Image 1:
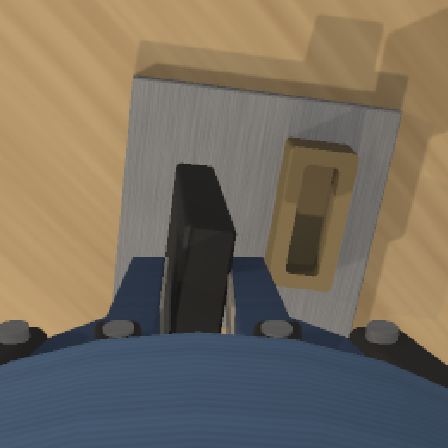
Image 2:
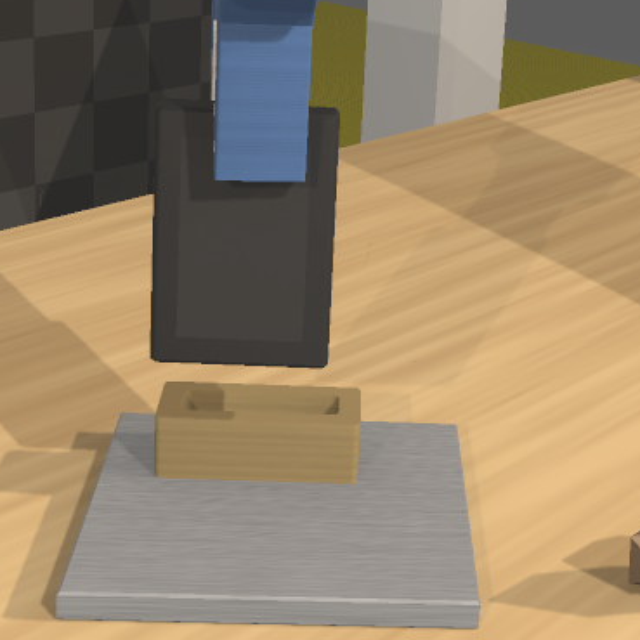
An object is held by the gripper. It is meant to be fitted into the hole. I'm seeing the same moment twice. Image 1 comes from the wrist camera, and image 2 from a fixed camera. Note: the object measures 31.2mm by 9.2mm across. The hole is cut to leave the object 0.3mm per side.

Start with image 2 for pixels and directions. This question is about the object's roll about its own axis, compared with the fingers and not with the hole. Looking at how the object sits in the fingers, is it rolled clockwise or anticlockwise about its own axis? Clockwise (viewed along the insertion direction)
clockwise

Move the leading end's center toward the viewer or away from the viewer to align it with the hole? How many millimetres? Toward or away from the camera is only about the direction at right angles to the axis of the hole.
away, 34.6 mm

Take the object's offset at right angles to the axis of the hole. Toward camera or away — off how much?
34.6 mm toward the camera.

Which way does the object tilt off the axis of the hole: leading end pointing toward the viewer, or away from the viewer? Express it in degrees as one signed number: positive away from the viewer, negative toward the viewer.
-4

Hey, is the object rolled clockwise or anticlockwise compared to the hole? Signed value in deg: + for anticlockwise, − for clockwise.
0

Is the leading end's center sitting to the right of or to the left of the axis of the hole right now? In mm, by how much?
left, 4.1 mm

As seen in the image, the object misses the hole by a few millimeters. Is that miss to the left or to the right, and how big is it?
To the left, 4.1 mm

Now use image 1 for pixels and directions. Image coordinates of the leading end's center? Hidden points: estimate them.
[187, 226]

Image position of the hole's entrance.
[312, 222]

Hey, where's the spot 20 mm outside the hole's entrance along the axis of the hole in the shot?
[324, 246]

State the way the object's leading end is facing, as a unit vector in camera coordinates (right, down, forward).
[-0.07, -0.39, 0.92]

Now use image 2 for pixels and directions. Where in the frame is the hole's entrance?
[260, 402]

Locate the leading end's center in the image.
[240, 358]

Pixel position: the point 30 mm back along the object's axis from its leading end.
[246, 194]

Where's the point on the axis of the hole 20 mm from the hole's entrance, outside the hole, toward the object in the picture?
[263, 310]

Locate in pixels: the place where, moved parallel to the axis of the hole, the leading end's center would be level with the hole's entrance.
[236, 478]

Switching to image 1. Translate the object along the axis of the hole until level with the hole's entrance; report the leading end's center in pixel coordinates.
[188, 199]

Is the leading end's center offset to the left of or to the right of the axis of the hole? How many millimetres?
left, 31.5 mm

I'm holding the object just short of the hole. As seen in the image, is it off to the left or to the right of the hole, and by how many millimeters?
To the left, 31.5 mm
